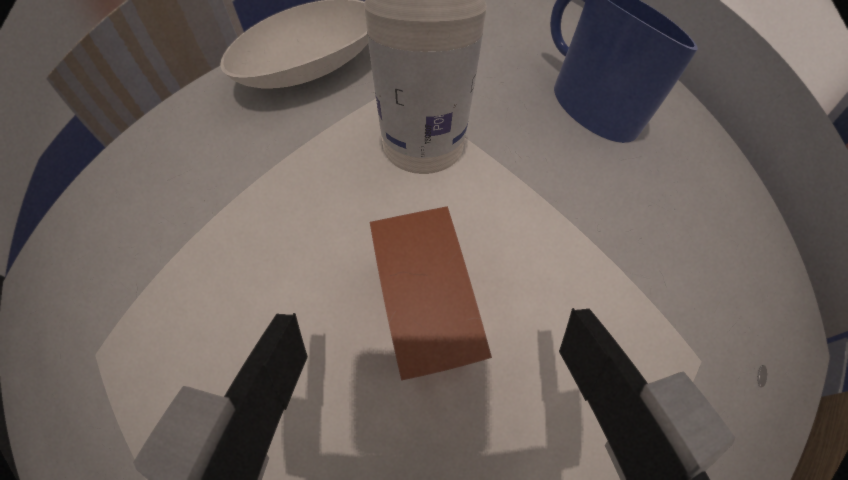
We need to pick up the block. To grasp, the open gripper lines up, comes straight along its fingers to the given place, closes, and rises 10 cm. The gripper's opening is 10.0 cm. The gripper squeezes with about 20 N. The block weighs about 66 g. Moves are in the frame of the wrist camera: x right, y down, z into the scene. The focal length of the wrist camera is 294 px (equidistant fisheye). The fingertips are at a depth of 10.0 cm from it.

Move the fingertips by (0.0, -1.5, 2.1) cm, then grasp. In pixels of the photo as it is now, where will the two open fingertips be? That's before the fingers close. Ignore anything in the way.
(318, 287) and (546, 284)

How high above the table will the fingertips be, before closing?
2.0 cm

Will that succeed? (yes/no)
yes
